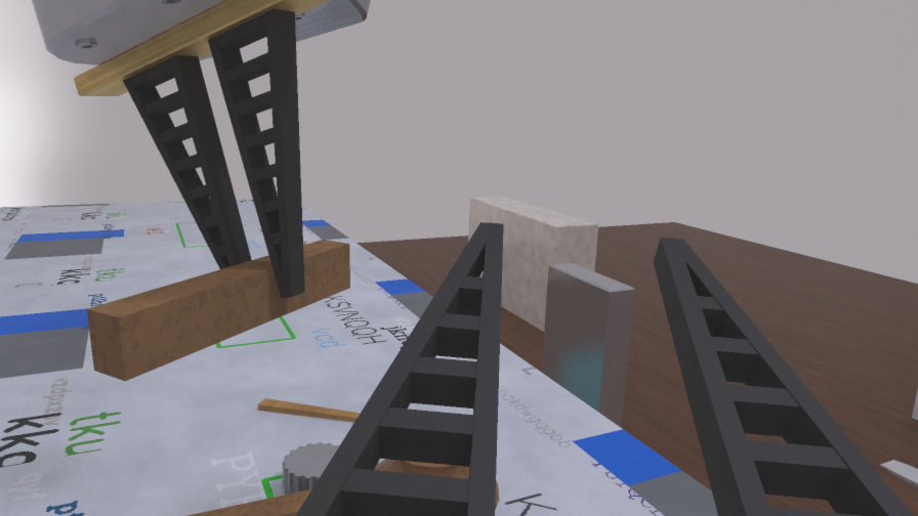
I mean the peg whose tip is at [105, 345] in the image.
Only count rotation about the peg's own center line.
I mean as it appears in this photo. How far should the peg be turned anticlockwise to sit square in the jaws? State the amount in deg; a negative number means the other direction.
17
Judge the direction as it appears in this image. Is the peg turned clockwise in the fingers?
yes
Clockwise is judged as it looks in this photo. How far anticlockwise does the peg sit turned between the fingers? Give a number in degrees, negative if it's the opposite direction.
-17
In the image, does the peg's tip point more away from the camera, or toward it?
toward
